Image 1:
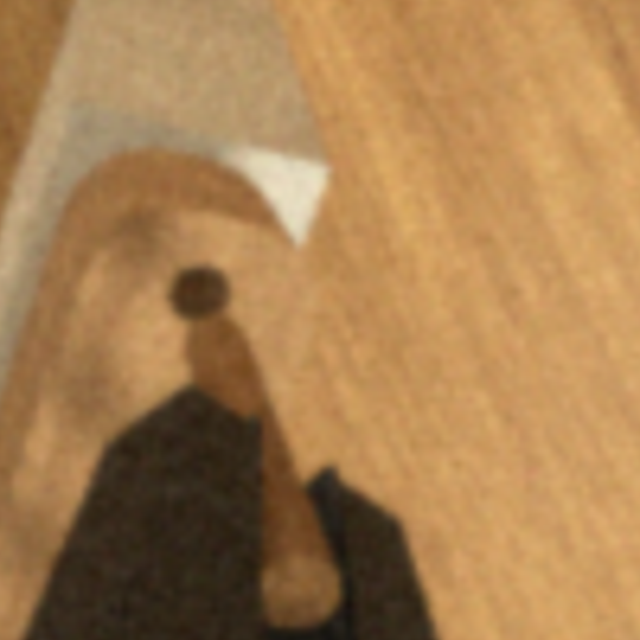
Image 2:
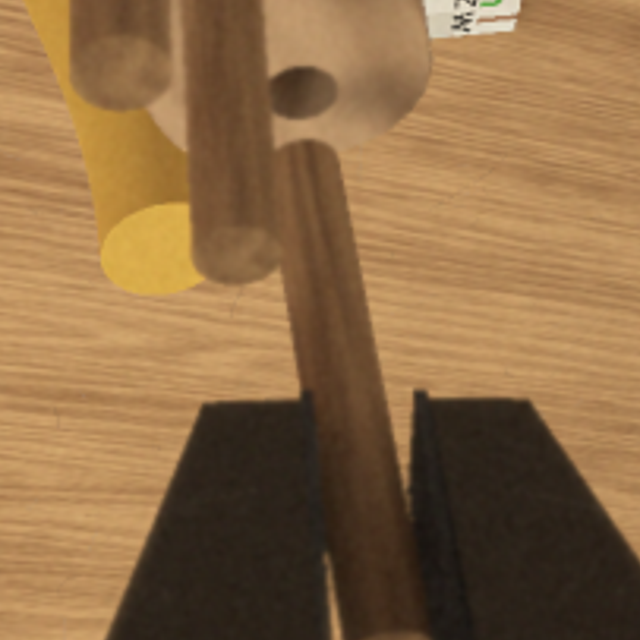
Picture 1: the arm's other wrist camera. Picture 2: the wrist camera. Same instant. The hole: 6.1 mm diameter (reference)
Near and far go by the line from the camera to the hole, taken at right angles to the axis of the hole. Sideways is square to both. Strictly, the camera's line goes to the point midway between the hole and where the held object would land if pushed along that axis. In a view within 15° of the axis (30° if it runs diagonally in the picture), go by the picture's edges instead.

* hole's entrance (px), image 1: [200, 295]
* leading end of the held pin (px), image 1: [215, 344]
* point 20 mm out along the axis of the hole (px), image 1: [243, 388]
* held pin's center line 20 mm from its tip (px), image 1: [247, 443]
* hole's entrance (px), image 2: [300, 93]
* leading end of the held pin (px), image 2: [301, 165]
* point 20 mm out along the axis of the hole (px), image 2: [318, 285]
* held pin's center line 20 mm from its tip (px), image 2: [338, 368]
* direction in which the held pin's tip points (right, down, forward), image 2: [-0.07, -0.81, 0.58]
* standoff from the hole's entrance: 0.009 m
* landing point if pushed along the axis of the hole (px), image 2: [294, 85]
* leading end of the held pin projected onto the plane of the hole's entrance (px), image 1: [197, 305]
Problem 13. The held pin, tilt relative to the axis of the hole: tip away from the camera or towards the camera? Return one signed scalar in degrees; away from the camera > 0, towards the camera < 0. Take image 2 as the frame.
1
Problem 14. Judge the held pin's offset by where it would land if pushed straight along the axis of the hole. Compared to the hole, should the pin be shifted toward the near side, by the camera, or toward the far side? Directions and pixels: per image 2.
Toward the far side, 1 mm.
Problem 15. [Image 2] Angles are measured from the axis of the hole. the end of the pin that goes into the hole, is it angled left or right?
left
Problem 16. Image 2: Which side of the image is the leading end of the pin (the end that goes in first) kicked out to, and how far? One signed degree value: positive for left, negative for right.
4°
